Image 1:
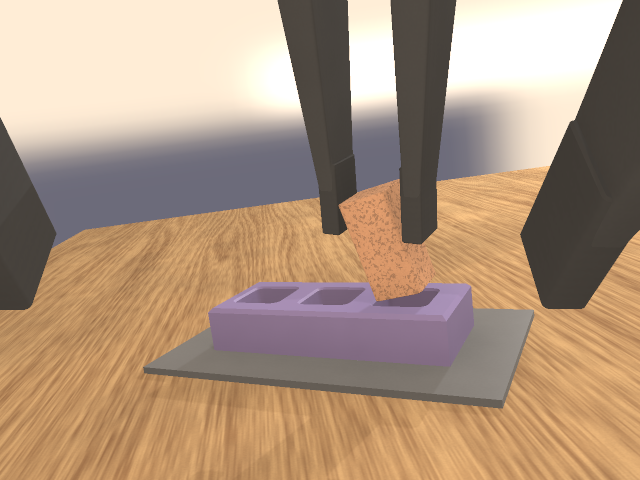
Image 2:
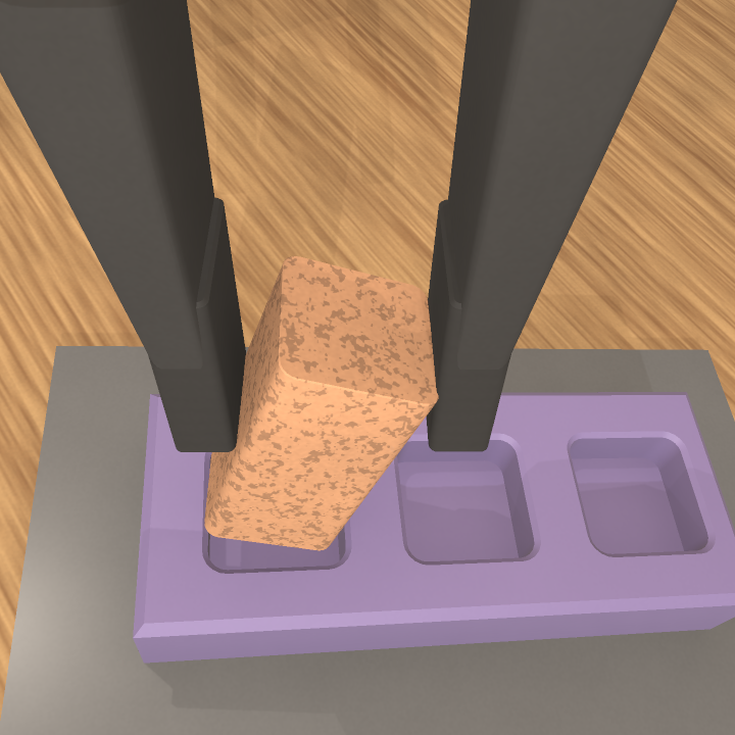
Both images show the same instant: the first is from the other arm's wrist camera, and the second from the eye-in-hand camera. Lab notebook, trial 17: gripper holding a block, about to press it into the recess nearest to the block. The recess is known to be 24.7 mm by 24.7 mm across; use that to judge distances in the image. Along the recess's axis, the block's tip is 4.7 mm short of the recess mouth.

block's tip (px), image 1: x=406, y=287
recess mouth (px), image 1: x=405, y=296
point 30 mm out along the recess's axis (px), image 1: x=398, y=231
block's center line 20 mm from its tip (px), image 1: x=390, y=246
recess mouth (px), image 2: x=276, y=500
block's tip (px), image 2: x=271, y=486
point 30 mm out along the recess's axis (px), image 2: x=285, y=424
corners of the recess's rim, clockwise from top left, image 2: x=210, y=441, x=338, y=439, x=347, y=563, x=207, y=569
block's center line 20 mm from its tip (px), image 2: x=304, y=426
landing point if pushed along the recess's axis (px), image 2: x=270, y=496
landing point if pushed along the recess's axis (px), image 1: x=407, y=297
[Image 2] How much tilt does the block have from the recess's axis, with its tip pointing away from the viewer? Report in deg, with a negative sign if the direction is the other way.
-7
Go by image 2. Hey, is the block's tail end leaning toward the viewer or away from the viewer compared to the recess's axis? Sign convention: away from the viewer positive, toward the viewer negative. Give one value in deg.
7
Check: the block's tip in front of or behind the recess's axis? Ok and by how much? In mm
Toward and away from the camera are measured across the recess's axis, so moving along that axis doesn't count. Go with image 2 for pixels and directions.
0.6 mm behind
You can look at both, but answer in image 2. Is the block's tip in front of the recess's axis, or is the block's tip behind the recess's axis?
behind
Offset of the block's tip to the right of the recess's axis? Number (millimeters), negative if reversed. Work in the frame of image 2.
-1.3
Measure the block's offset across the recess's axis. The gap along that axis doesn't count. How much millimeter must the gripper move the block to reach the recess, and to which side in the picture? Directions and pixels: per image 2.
1.3 mm to the right
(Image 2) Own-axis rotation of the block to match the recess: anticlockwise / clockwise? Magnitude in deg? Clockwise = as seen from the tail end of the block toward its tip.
5° anticlockwise
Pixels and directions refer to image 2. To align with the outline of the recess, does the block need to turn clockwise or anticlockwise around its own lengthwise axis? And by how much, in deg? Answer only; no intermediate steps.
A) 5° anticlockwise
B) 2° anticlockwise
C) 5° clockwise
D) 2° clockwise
A
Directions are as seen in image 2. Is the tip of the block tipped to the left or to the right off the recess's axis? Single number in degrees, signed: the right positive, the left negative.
-13
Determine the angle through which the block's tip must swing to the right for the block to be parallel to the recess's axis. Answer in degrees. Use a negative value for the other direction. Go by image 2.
13
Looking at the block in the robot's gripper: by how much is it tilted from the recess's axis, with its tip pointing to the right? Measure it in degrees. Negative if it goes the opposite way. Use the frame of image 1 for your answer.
15
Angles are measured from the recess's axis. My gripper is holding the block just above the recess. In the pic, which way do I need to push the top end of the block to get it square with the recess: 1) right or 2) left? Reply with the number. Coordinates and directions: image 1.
1
